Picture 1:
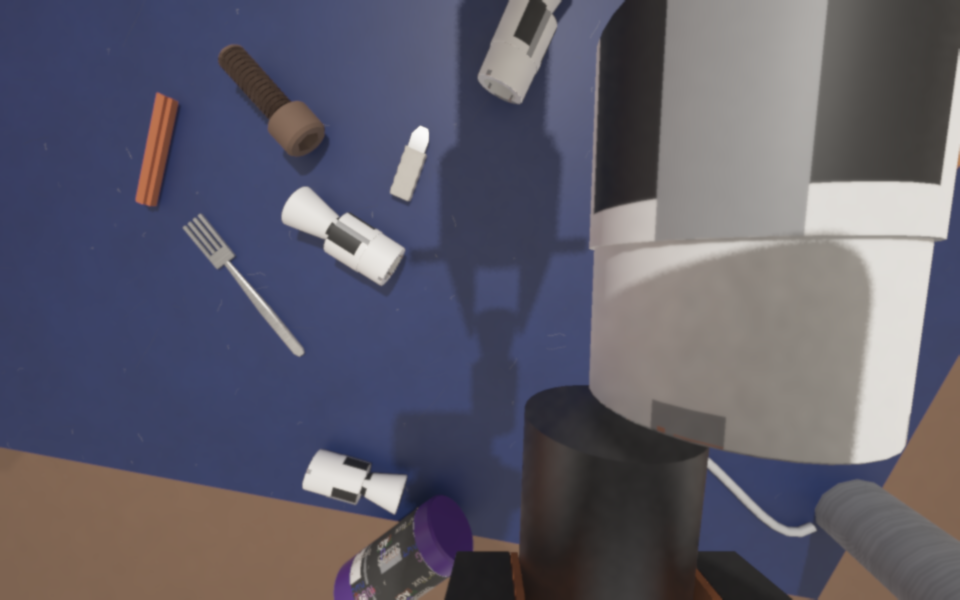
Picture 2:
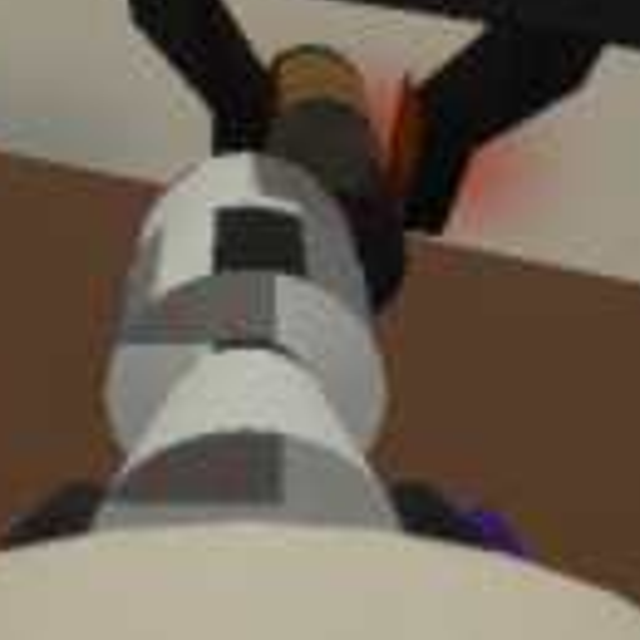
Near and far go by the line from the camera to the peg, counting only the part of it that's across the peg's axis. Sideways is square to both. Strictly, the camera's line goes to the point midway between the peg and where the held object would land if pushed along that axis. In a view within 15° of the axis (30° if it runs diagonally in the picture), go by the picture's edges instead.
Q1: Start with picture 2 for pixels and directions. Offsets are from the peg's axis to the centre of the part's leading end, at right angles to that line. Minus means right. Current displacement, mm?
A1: 13 mm
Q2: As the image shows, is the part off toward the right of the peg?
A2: No
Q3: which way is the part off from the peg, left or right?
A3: left
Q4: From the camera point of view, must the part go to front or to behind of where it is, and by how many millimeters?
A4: To behind, 3 mm
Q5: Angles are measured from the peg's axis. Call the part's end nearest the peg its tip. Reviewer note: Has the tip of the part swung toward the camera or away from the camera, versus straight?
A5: The tip has swung 2° toward the camera.
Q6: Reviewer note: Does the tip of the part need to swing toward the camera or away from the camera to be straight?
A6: The tip needs to swing 2° away from the camera.
